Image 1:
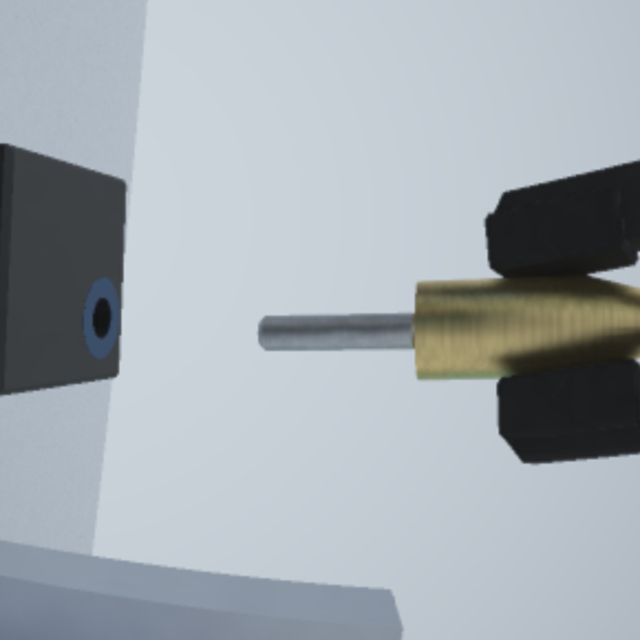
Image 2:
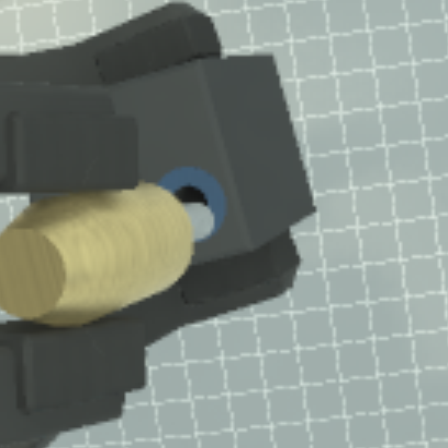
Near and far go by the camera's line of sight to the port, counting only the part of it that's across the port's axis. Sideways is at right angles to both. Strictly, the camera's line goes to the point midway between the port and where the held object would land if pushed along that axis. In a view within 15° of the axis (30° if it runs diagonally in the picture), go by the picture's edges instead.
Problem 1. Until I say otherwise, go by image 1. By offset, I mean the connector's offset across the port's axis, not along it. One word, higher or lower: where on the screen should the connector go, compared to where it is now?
higher
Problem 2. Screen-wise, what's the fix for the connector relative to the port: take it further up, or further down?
Take it further up on the screen.
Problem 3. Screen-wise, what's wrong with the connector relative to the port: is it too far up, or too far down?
It's too far down on the screen.
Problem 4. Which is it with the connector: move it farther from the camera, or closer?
Move it closer to the camera, 6.5 mm.
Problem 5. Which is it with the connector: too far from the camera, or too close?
Too far from the camera, 6.5 mm.
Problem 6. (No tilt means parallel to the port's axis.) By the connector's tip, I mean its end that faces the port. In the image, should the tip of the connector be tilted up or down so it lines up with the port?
up
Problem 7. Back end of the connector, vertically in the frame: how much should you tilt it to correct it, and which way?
3°, down
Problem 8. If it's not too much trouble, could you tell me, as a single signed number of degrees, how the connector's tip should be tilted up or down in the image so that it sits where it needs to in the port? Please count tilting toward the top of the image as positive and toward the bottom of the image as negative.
+3°
